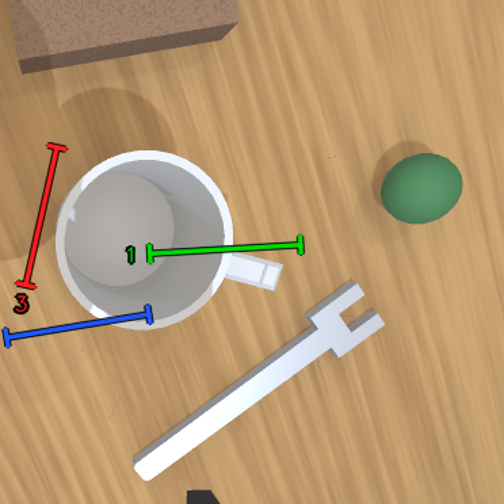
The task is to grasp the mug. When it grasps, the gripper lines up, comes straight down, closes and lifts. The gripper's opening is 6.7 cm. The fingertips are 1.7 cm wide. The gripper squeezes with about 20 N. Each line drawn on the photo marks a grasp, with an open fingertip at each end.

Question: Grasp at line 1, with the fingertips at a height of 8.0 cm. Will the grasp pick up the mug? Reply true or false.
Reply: true
